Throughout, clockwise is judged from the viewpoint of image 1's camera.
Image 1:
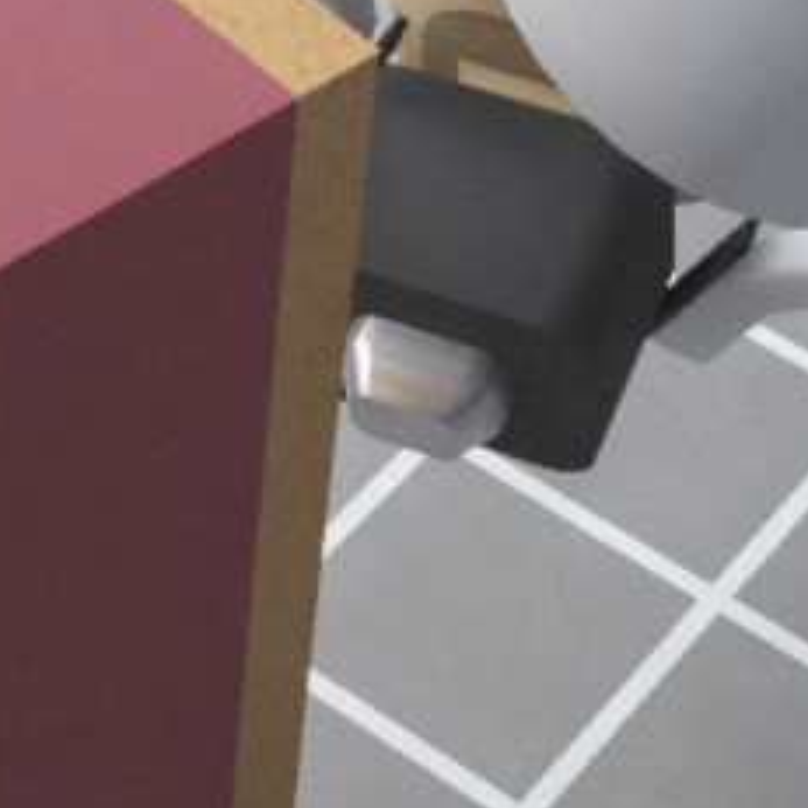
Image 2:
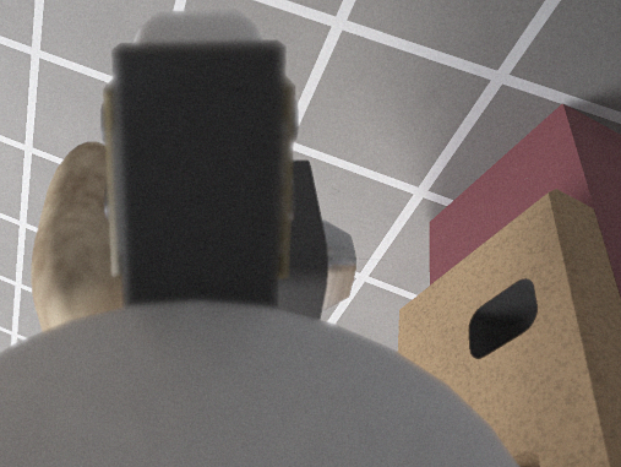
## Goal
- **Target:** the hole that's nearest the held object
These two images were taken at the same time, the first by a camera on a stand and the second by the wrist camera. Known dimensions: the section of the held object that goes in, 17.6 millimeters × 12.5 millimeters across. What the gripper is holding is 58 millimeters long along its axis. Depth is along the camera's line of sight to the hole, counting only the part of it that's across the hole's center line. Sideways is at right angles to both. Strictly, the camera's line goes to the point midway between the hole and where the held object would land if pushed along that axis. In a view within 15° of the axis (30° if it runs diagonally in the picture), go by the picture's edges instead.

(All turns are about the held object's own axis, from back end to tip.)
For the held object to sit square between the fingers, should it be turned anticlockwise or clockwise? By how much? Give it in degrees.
Clockwise, 25 degrees
